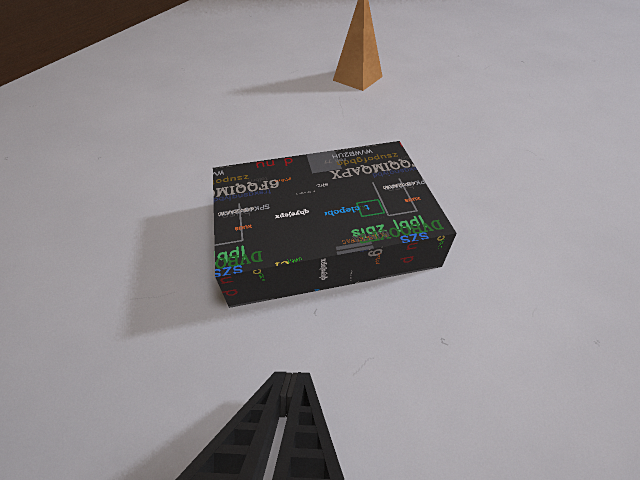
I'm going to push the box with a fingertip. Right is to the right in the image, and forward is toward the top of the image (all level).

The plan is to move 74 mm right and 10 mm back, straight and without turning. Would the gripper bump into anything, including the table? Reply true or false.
false

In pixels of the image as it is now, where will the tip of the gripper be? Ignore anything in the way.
(507, 411)
